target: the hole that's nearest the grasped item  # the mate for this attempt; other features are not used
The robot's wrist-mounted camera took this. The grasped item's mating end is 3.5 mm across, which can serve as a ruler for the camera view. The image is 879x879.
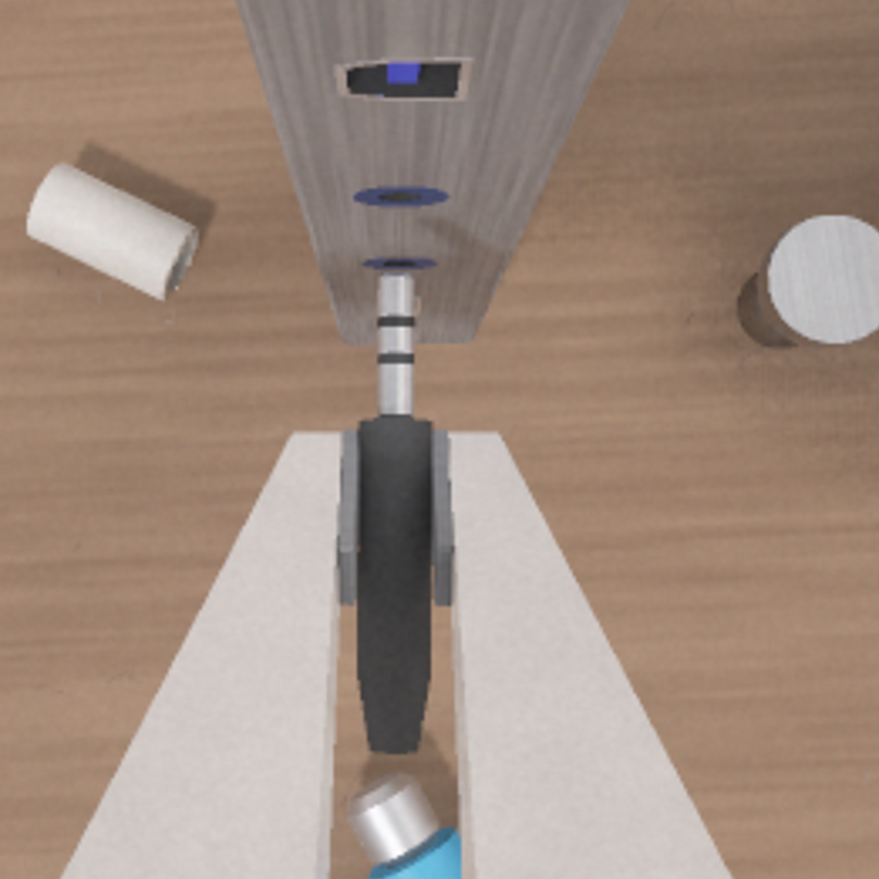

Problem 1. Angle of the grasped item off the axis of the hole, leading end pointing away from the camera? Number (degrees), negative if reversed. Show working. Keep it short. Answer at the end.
If it were straight, the grasped item would be seen about 81° from end-on
It's seen about 78° from end-on
Its back end leans 81 - 78 = 3° toward the camera, so its leading end points away from the camera
=> +3
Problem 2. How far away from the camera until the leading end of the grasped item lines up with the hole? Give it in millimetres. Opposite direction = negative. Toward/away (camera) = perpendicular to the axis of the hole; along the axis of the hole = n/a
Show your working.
Leading end at [396, 275], hole at [400, 196]
Gap along the axis ≈ 7.6 mm
Pushed straight in, it lands at [396, 196]
Its miss has a component of 0.5 px toward the camera
Scale that way ≈ 2.25 px/mm
Offset = 0.5 / 2.25 = 0.2 mm
=> +0.2
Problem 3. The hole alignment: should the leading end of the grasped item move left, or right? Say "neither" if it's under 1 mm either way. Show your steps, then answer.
Leading end at [396, 275], hole at [400, 196]
Gap along the axis ≈ 7.6 mm
Pushed straight in, it lands at [396, 196]
Its miss has a component of 4.2 px left
Scale that way ≈ 10.52 px/mm
Offset = 4.2 / 10.52 = 0.4 mm
=> neither
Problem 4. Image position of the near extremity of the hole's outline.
[400, 192]
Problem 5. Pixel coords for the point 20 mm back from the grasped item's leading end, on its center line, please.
[395, 485]
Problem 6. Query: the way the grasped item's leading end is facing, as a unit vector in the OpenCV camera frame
[0.01, -0.99, 0.12]
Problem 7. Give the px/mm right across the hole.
10.5
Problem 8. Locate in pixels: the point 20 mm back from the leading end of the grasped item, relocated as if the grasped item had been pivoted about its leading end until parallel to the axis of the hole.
[396, 486]
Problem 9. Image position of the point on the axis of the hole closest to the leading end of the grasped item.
[400, 275]
